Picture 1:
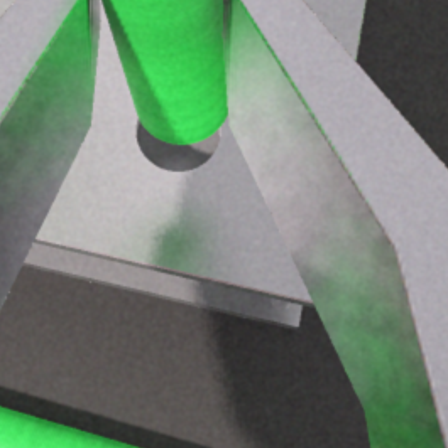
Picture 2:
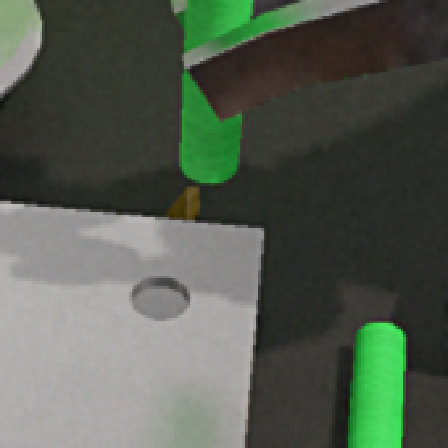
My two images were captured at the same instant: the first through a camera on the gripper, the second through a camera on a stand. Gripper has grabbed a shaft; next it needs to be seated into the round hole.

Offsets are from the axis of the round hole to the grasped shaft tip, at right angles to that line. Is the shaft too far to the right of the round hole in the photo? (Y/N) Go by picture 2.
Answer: Y
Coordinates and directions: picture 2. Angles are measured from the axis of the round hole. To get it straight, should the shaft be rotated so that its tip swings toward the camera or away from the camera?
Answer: Toward the camera
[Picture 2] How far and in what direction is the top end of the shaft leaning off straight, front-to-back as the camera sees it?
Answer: 5° toward the camera
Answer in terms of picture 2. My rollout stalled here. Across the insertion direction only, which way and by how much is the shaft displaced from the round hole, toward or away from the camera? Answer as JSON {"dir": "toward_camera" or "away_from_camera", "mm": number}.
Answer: {"dir": "away_from_camera", "mm": 2.5}
